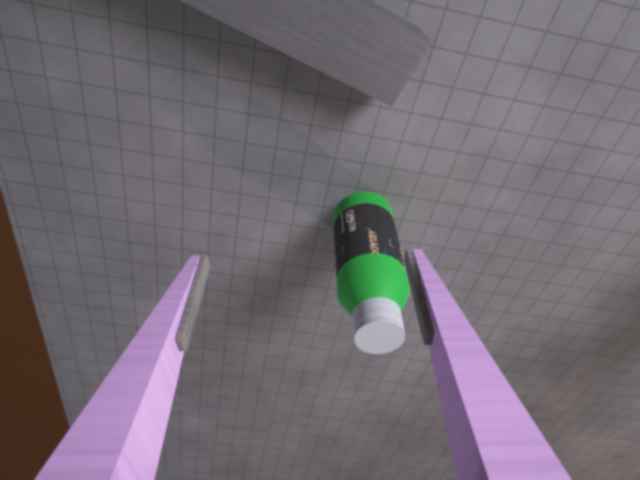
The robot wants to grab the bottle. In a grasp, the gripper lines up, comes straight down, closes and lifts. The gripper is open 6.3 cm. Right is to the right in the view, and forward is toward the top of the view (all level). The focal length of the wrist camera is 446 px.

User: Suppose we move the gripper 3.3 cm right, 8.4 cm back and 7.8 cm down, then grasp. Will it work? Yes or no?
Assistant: No

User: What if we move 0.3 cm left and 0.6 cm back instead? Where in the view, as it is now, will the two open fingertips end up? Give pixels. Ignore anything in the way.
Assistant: (203, 274) and (393, 269)

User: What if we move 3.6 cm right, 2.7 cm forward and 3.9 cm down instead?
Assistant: (318, 129) and (496, 123)

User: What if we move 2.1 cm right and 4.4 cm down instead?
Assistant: (282, 187) and (440, 182)

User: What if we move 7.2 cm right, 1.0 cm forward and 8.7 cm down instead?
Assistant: (396, 119) and (533, 115)
